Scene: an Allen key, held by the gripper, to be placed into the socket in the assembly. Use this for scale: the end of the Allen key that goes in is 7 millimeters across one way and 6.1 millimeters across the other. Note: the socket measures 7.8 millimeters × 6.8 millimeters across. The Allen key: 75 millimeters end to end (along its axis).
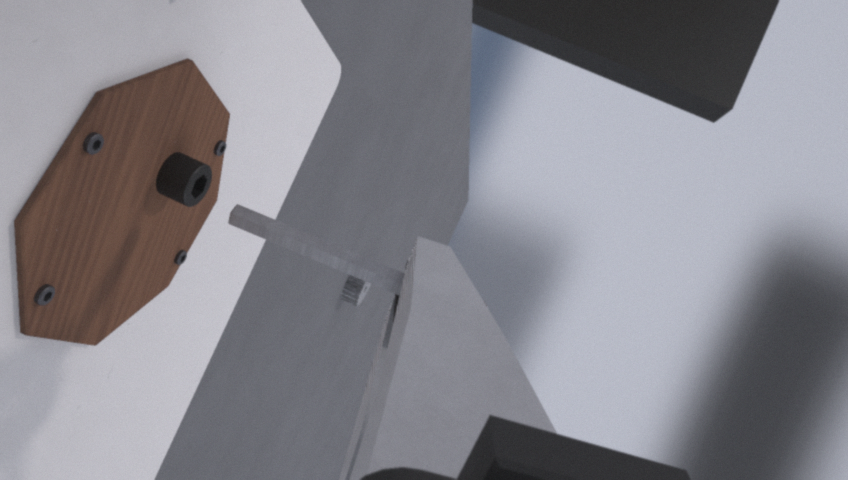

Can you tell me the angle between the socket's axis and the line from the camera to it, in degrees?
65°
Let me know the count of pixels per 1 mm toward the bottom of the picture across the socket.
3.5
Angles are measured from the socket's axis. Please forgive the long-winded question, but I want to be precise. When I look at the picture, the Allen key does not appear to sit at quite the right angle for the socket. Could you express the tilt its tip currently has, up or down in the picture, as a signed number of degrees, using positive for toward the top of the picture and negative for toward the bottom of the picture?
-2°
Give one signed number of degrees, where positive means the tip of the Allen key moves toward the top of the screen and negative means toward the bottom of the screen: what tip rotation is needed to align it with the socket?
2
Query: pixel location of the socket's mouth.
[199, 186]
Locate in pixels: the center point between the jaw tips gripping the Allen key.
[417, 280]
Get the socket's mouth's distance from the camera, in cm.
19.7 cm
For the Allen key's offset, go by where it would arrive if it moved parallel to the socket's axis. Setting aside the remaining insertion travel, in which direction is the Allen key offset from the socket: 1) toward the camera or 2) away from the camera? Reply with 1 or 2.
1
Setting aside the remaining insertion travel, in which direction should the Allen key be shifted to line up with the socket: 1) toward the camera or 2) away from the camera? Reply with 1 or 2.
2
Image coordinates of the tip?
[234, 214]
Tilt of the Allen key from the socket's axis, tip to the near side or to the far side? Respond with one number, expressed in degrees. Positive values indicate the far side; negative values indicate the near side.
1
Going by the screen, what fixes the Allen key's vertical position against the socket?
Bring it higher
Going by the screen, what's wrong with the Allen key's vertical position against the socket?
It's low
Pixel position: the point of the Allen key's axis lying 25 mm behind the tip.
[314, 247]
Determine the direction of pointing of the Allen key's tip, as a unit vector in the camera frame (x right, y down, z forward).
[-0.92, -0.37, 0.11]
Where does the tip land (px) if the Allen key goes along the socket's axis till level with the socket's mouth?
[192, 195]
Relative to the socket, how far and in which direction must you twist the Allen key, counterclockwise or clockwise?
Twist it 14° clockwise.
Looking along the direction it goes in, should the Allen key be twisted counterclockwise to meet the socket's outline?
No.
